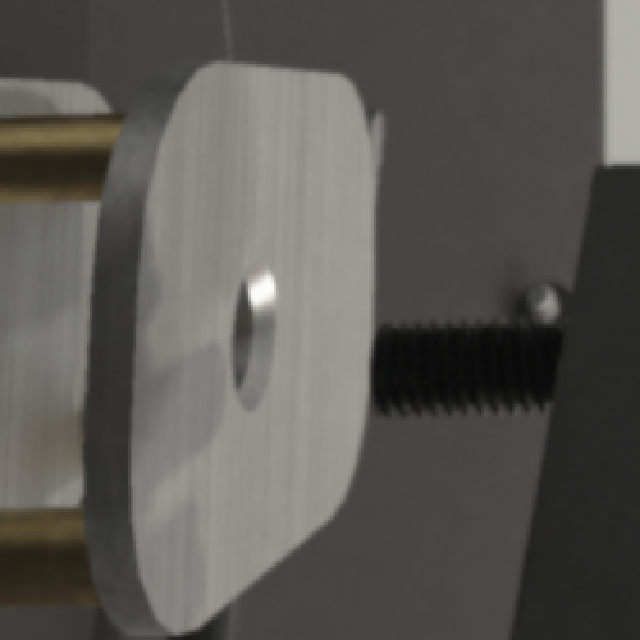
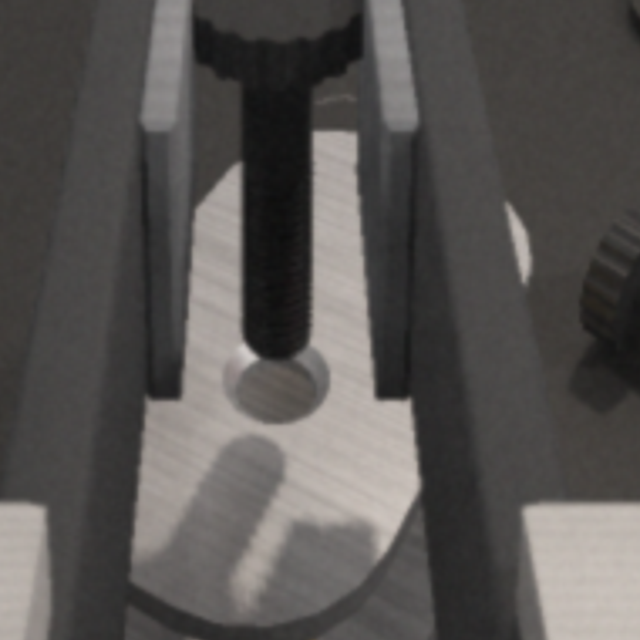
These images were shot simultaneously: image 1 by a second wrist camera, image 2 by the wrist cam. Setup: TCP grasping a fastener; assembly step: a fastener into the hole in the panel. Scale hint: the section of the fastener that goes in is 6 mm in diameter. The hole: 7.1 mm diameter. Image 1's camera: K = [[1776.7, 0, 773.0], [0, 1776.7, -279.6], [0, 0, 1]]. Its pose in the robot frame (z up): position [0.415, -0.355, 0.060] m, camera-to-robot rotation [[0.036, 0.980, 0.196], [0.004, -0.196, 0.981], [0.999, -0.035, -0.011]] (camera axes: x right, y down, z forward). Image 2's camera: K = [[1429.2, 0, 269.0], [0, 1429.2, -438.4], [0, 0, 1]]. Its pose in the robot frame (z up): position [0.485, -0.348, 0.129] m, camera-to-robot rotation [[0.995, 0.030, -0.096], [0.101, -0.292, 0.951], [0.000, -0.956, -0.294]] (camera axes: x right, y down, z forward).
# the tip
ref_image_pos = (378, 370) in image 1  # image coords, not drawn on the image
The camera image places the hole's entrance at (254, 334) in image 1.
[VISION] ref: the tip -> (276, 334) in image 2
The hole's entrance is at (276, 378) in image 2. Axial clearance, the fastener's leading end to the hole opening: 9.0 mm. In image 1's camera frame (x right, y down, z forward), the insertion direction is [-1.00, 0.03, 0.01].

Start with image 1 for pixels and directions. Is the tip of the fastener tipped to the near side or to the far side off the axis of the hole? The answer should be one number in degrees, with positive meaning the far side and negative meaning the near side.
0

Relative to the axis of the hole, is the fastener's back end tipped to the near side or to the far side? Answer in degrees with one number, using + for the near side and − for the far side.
0

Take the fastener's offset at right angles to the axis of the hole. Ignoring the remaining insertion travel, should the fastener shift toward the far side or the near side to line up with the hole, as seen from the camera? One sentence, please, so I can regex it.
It should shift toward the far side.

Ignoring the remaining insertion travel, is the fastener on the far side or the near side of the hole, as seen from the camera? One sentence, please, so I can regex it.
It is on the near side.

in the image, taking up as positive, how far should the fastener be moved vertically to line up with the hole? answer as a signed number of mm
+2.4 mm

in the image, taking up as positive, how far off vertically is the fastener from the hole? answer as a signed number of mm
-2.4 mm
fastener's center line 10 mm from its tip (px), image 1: (536, 365)
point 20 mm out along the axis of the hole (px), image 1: (560, 324)
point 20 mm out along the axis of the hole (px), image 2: (276, 190)
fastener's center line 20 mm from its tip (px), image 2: (277, 133)
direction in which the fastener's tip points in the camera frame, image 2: [0.00, 0.96, 0.29]
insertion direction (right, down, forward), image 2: [0.00, 0.96, 0.29]
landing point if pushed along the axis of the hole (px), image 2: (276, 418)
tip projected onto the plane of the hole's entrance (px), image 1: (236, 374)

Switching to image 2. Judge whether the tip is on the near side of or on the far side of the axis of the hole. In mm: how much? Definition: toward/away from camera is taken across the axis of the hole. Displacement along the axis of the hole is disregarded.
4.1 mm to the near side

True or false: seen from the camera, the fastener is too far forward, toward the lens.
True
